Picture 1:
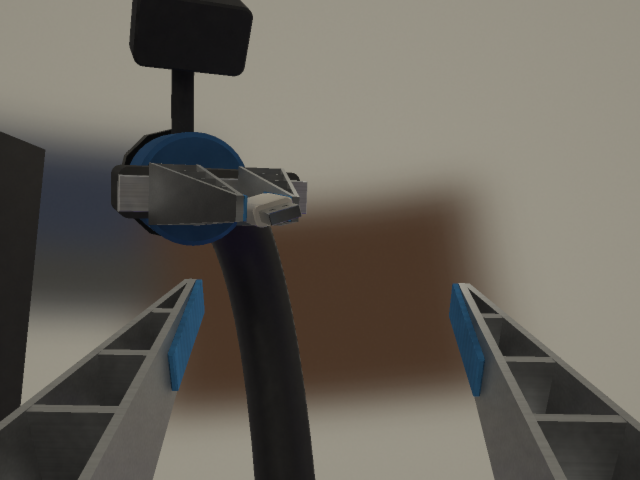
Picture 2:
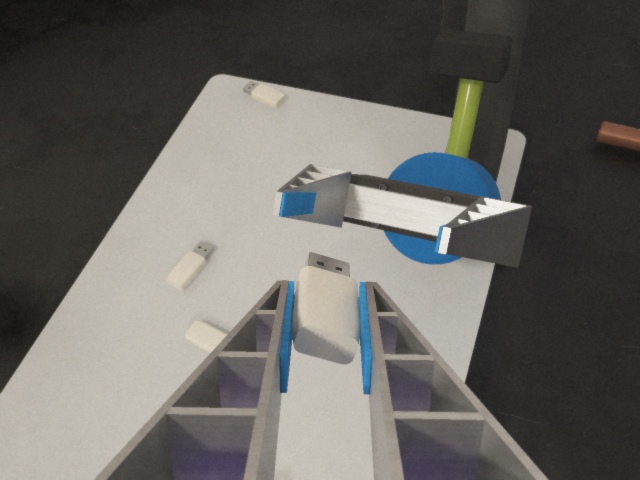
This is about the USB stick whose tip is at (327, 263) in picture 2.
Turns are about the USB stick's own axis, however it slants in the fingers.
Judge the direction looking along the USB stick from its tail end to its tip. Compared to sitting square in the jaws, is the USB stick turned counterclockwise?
No
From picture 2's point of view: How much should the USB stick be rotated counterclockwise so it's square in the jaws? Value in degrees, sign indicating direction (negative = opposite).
+17
